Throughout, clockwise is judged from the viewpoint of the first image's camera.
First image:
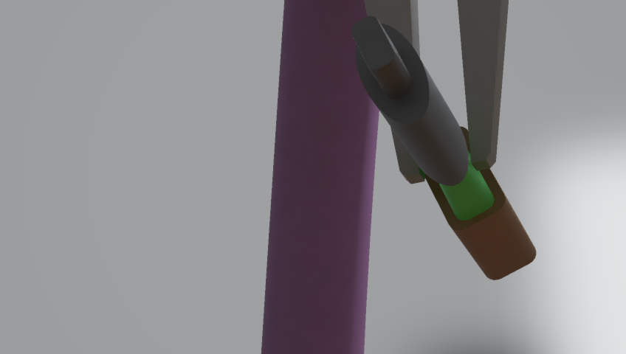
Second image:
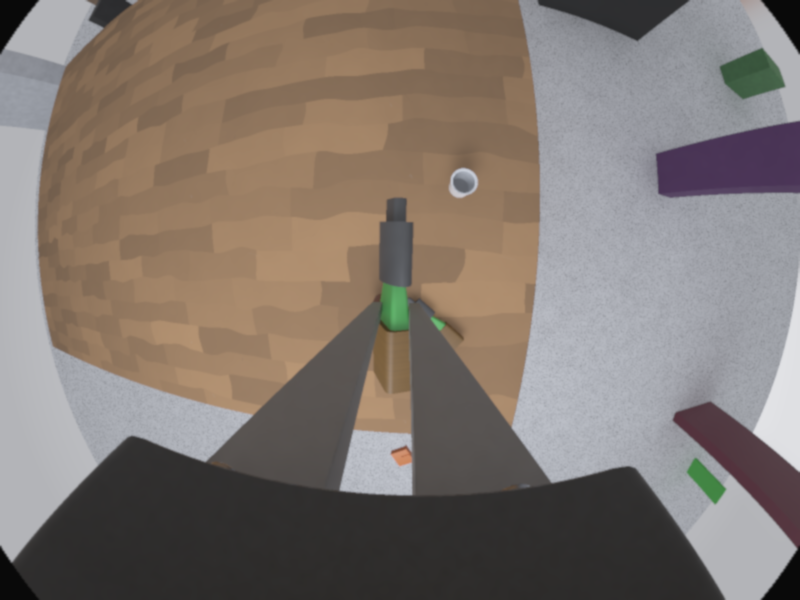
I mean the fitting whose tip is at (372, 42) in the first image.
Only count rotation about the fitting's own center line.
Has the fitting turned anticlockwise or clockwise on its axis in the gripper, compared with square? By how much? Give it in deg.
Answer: 21° anticlockwise
